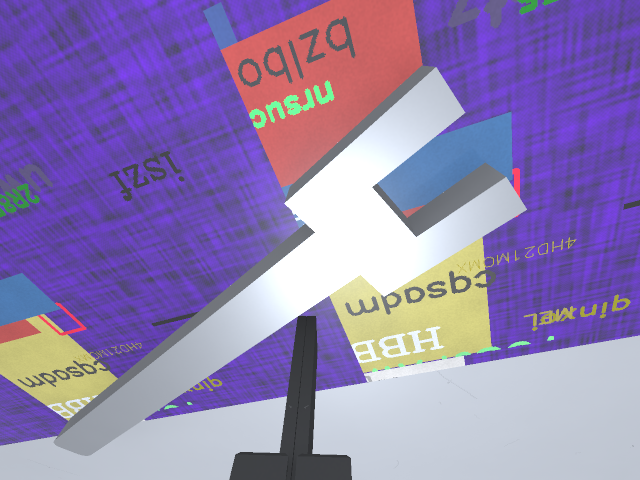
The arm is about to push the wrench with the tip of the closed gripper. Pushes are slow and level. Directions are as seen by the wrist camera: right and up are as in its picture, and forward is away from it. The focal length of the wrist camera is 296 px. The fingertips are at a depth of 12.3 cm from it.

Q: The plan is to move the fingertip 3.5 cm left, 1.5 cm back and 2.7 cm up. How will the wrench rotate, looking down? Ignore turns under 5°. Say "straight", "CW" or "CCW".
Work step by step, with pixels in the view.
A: The push goes from (308, 332) to (210, 272).
In the view, it goes mostly left.
The center of mass is at (217, 334).
The push's line passes above the center of mass.
Pushing left, above the center of mass, turns it counterclockwise.
Answer: CCW

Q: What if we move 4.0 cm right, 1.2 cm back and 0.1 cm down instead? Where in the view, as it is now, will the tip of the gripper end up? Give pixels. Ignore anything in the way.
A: (414, 344)

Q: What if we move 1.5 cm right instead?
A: (343, 332)

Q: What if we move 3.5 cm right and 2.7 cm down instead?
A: (391, 398)
